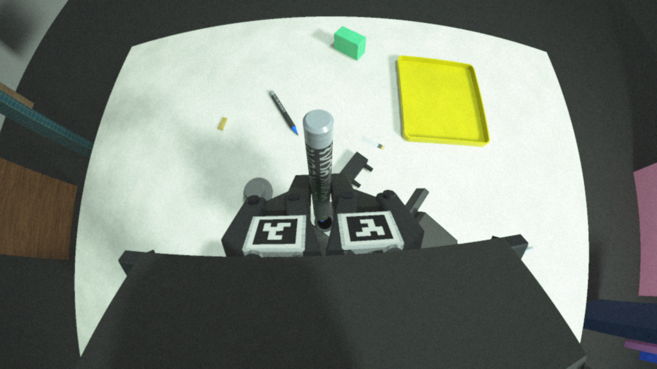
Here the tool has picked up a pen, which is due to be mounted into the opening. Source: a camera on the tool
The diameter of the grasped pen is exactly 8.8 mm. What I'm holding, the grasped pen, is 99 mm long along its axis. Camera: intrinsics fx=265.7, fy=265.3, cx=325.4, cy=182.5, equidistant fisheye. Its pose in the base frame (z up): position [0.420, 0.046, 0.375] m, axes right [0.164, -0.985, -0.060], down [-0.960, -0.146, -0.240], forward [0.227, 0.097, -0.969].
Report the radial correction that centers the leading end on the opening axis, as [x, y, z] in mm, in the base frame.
[-0.2, -1.7, -0.2]

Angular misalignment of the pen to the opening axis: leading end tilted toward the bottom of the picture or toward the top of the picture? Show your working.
Leading end at [322, 221]
50 mm back along its center line: [320, 189]
If it were straight, that would be at [321, 221]
The difference has a component of 32.2 px toward the top of the picture
At about 2.3 px/mm, that's 32.2 / 2.3 = 14.0 mm
Its back end leans asin(14.0 / 50) = 16° that way, so its leading end points toward the bottom of the picture
Final answer: Down

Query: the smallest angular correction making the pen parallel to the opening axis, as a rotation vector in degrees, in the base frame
[3, -16, -1]

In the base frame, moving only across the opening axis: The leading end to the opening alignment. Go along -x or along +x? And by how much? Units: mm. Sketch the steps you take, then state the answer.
Move right ≈ 1.6 mm, along [0.17, -0.98, -0.07]
Move toward the bottom of the picture ≈ 0.5 mm, along [-0.98, -0.16, -0.10]
x: 1.6 × 0.17 + 0.5 × -0.98 = -0.2 mm
Final answer: 0.2 mm -x

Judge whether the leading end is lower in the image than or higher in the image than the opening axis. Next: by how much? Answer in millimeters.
0.5 mm higher

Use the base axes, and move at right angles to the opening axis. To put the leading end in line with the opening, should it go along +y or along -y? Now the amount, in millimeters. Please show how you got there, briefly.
Move right ≈ 1.6 mm, along [0.17, -0.98, -0.07]
Move toward the bottom of the picture ≈ 0.5 mm, along [-0.98, -0.16, -0.10]
y: 1.6 × -0.98 + 0.5 × -0.16 = -1.6 mm
Final answer: 1.6 mm -y

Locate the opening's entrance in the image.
[324, 222]

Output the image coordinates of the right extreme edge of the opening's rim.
[332, 222]

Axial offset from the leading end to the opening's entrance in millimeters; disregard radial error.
Can't tell exactly from nearly end-on: about 0 to 16 mm. A side view would help.

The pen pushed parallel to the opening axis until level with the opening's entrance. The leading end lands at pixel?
[322, 221]
